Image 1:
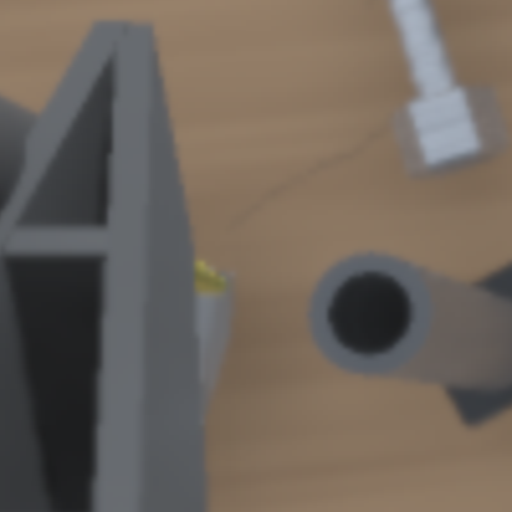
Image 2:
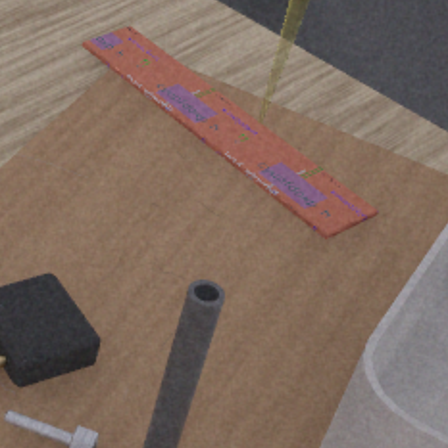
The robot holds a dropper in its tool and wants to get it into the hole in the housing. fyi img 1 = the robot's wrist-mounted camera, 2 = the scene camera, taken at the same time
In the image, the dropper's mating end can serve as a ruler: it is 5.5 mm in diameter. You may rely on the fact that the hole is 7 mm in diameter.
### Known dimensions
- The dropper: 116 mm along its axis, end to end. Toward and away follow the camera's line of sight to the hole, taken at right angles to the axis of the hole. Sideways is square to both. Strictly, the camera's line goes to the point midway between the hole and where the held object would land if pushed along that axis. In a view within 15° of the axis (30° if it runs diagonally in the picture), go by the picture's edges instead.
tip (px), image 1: (219, 285)
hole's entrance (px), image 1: (370, 313)
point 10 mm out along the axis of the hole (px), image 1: (350, 308)
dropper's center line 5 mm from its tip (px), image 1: (207, 282)
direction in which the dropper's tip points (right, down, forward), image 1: [-0.11, 0.15, 0.98]
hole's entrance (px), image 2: (206, 292)
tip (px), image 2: (259, 122)
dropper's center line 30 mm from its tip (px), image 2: (294, 16)
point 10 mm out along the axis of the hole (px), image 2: (214, 267)
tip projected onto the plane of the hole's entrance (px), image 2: (207, 294)
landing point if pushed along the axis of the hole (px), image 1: (365, 320)
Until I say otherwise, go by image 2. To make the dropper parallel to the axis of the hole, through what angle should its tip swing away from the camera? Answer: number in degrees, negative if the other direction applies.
+3
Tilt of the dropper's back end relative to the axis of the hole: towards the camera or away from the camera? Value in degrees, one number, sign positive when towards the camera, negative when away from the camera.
-3
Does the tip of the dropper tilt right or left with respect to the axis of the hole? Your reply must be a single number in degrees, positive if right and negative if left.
-1
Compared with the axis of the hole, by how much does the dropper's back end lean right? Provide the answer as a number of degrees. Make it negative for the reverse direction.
+1
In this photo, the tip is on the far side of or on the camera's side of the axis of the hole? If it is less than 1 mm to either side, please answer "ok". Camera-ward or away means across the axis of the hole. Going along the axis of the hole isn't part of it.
ok
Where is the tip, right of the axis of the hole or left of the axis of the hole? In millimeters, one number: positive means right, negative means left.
+0.4
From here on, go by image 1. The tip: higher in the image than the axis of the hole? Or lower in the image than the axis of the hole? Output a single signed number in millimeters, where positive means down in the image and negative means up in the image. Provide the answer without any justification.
+0.6
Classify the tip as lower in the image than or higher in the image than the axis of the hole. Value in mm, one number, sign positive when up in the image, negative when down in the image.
-0.6
